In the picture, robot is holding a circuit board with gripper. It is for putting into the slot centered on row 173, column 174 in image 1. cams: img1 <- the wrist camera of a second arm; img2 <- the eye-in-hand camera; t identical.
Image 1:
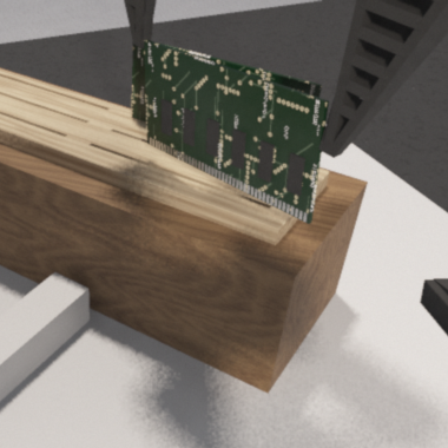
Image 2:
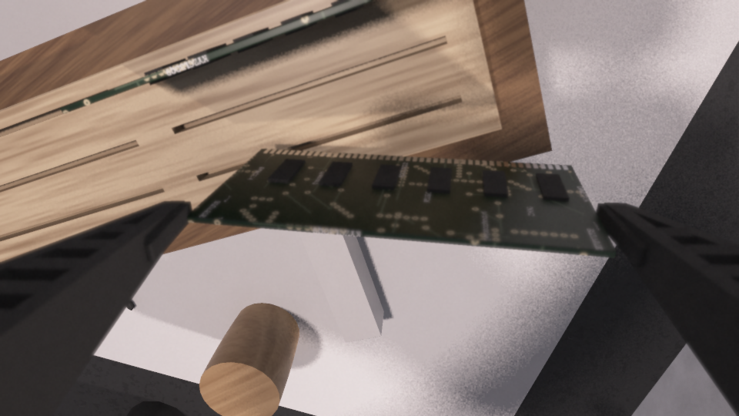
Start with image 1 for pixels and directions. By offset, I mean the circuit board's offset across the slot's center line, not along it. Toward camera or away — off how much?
21.1 mm toward the camera.

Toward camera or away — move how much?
21.1 mm away from the camera.

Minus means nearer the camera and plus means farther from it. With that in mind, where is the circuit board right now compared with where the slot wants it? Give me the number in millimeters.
-21.1 mm

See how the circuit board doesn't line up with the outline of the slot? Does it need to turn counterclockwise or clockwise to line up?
counterclockwise

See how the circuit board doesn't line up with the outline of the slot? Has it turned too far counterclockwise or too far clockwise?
clockwise

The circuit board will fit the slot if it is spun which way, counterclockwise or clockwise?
counterclockwise

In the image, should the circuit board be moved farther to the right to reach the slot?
No

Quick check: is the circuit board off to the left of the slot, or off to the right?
It's off to the right.

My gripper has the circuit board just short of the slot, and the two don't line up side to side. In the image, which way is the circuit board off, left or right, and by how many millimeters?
Right, 19.7 mm

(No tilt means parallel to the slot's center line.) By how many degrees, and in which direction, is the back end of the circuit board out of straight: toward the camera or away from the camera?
3°, away from the camera

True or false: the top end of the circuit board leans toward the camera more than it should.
False

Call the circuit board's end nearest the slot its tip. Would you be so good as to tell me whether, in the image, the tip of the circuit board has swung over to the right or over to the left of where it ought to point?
It has swung 4° over to the right.

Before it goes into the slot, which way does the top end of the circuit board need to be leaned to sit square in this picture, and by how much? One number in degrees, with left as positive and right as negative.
-4°
